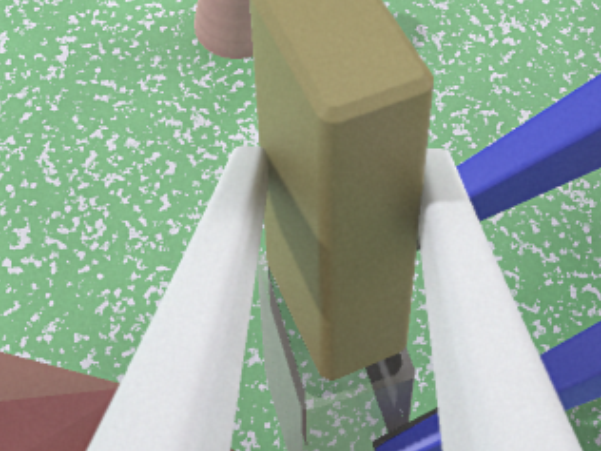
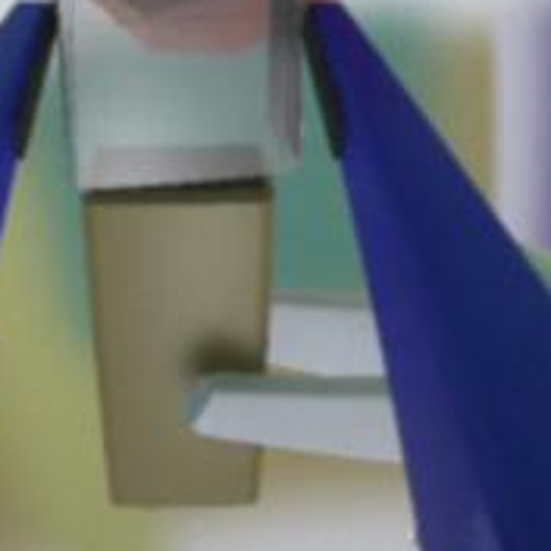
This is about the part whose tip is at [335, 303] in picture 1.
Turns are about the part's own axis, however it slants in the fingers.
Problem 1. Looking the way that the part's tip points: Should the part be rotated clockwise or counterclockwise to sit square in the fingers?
clockwise
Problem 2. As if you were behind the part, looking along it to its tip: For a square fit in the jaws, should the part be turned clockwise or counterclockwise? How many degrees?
25 deg clockwise
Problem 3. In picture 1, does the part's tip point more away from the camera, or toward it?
away
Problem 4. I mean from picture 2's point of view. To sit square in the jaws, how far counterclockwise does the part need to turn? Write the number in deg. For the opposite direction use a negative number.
25
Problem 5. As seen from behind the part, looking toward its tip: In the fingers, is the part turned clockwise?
no
